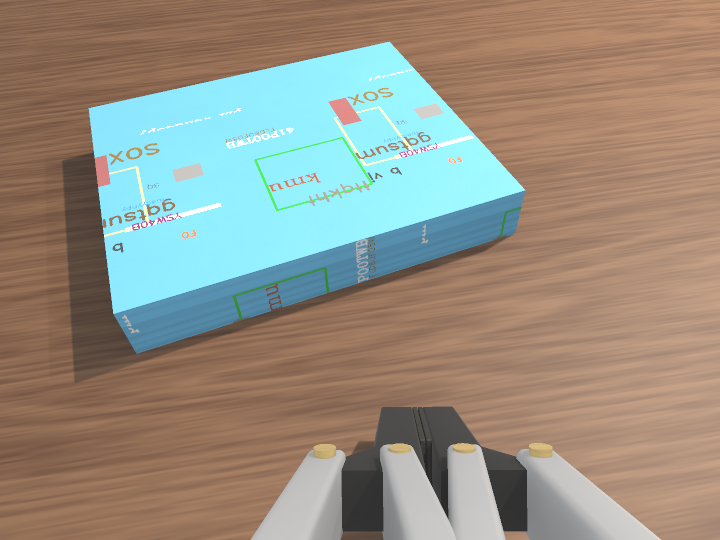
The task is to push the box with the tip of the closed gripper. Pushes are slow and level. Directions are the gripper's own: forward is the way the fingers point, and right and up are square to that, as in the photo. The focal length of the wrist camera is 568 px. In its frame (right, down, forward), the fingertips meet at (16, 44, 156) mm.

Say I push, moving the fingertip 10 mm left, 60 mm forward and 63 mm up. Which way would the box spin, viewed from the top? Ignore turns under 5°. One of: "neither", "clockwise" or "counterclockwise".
counterclockwise

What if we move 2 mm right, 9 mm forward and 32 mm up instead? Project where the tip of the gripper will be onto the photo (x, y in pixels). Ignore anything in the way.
(419, 309)

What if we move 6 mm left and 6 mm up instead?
(394, 405)
